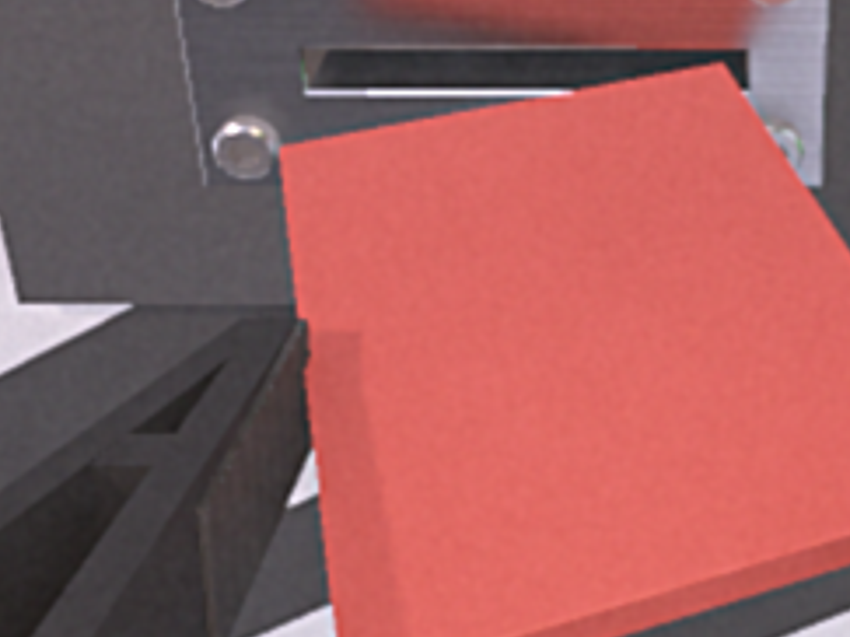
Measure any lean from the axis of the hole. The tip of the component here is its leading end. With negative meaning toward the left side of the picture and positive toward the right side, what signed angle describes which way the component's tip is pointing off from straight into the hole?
-19°

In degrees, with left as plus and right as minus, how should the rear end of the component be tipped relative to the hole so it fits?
+19°
